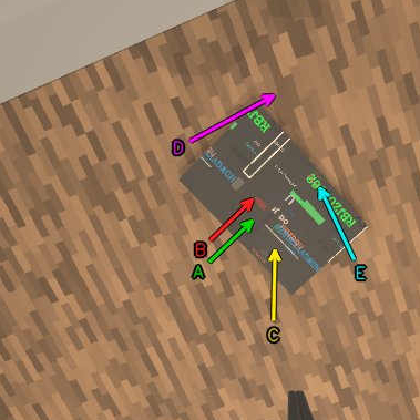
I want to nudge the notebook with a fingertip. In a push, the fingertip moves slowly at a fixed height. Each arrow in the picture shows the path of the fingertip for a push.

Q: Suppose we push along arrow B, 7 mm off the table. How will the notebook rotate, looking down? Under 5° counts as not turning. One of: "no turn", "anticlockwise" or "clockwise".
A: clockwise
